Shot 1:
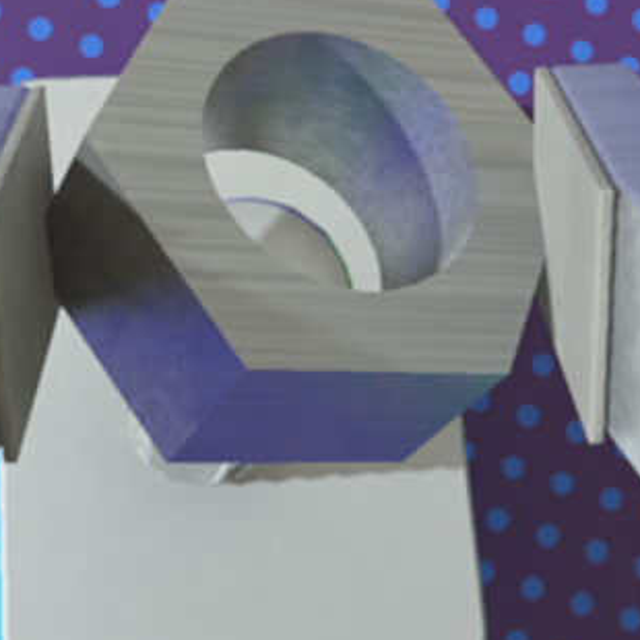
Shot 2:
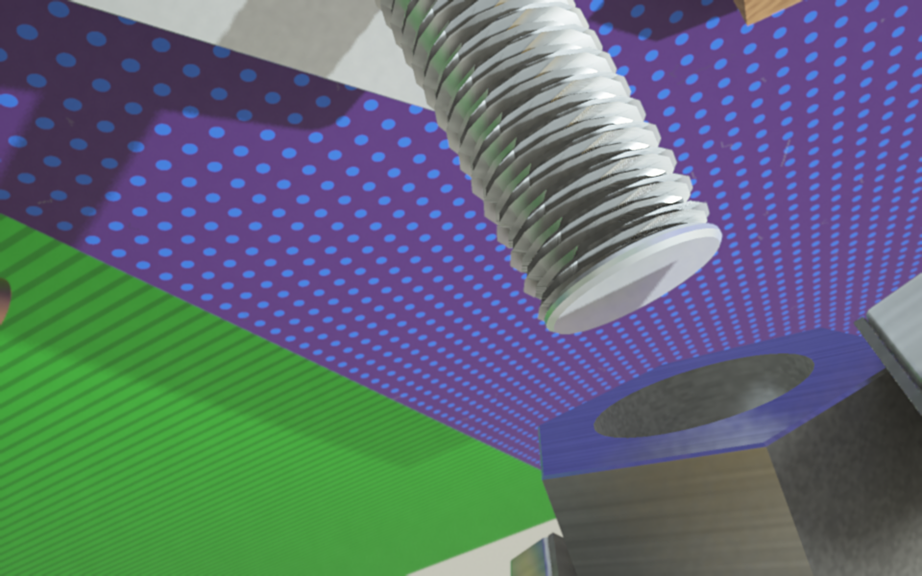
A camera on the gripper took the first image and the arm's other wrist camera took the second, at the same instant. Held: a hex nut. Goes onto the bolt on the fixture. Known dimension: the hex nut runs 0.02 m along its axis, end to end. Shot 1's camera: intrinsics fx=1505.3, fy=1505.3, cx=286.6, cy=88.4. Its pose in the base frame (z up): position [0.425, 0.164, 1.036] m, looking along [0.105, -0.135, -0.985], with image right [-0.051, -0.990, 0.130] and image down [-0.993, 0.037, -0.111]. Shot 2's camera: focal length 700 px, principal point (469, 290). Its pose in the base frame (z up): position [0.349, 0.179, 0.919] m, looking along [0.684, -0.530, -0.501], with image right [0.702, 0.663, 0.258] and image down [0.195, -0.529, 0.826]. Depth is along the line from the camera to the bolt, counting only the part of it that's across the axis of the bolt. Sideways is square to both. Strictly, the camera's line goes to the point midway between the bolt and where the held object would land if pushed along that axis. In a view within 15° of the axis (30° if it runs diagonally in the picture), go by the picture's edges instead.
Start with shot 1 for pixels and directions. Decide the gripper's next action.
Swing the hex nut's back end 15° to the left and 14° toward the bottom of the picture, pivoting on its leading end. Shift the hex nut 1 mm toward the bottom of the picture. Then guide it straight on.
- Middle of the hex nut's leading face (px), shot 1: (259, 264)
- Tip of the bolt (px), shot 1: (245, 304)
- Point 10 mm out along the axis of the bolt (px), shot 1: (254, 283)
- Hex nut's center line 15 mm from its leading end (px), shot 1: (319, 186)
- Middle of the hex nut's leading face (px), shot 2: (698, 392)
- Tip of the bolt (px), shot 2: (635, 288)
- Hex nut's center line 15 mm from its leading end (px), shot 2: (743, 516)
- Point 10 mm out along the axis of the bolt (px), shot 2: (678, 362)
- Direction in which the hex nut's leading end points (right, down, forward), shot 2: [-0.35, -0.94, -0.01]
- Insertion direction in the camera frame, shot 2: [-0.41, -0.85, 0.33]
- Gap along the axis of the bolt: 14 mm
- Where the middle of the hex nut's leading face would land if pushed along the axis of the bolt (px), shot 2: (638, 289)
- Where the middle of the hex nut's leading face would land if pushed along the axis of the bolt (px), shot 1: (246, 295)
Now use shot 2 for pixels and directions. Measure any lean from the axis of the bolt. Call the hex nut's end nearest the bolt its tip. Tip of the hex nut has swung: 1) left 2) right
2
